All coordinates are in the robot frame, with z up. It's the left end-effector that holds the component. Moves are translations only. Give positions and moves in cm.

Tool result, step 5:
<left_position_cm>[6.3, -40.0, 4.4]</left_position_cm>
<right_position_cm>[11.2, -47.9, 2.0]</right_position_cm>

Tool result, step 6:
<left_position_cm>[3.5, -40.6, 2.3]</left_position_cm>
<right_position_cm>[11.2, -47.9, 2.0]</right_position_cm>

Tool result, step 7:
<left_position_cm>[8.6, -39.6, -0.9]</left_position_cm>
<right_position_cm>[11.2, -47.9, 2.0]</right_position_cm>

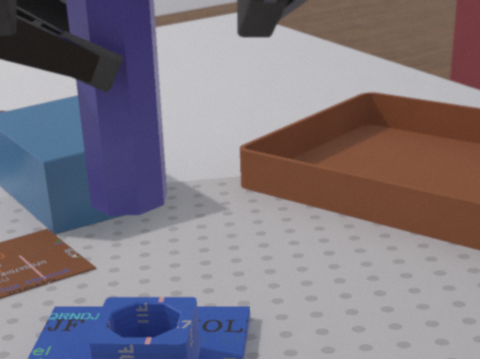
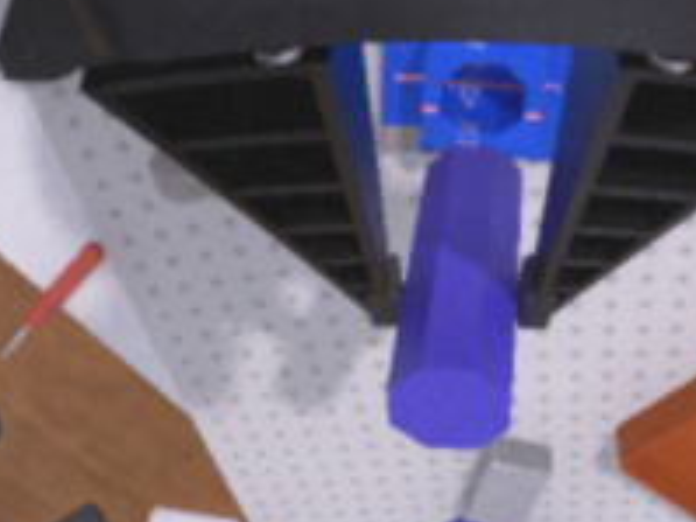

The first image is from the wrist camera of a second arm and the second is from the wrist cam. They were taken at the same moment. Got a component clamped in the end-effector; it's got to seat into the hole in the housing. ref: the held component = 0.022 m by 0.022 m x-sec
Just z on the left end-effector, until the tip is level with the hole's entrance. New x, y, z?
[8.6, -39.6, -5.2]
